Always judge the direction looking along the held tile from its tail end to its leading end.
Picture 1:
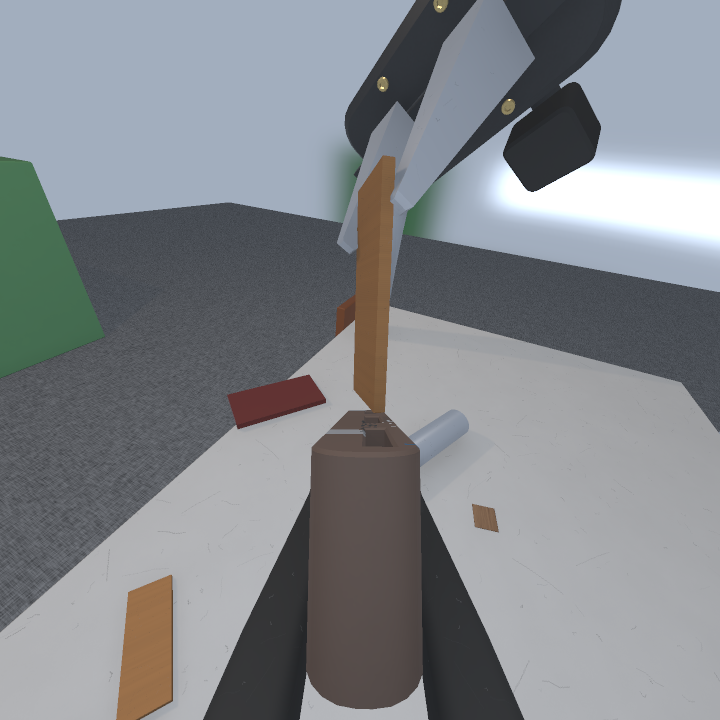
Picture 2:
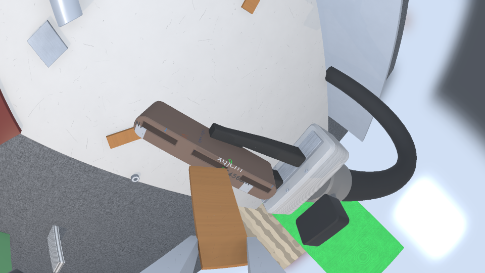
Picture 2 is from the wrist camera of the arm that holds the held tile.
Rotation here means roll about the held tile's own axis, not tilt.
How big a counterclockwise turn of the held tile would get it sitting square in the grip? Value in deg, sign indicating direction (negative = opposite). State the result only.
18
